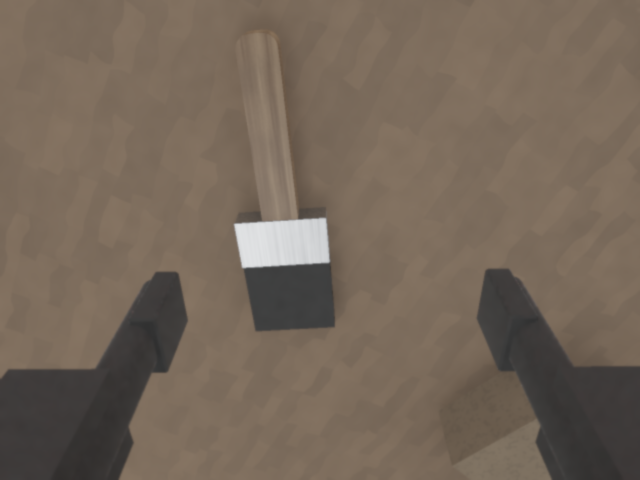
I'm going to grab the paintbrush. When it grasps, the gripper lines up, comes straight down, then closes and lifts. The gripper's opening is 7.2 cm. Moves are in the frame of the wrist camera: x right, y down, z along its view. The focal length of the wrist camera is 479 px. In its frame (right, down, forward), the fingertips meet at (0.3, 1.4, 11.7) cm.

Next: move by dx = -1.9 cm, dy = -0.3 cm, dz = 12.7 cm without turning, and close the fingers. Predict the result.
The fingers miss it, and close on air.

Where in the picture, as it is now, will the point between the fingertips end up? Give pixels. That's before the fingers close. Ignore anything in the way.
(287, 259)

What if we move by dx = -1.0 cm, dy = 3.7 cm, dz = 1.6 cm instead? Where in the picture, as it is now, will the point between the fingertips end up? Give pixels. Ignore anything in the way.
(293, 422)

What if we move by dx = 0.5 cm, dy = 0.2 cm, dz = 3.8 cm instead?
(344, 289)

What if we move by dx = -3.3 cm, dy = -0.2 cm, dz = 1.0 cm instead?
(205, 283)

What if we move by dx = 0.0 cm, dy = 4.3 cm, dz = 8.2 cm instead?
(326, 377)

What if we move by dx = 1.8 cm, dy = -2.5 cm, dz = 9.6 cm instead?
(366, 214)

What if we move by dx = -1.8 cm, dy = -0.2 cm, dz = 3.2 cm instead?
(270, 275)

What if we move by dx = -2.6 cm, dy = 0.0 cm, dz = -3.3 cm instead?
(188, 317)
